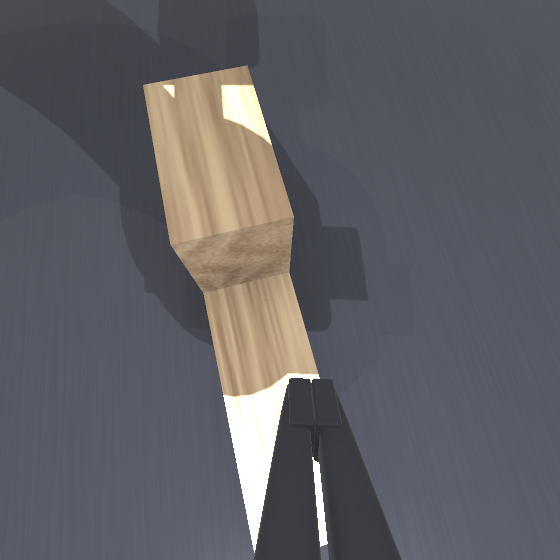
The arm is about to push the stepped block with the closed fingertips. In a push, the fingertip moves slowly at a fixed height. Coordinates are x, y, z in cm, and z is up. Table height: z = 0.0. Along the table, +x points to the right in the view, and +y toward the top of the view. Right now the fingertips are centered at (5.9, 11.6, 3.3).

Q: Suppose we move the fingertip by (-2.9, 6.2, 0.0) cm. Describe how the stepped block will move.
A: It slides along with almost no turn.

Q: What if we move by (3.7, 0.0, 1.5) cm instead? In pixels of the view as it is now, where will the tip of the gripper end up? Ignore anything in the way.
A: (448, 394)

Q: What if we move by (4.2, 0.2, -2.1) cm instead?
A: (417, 392)
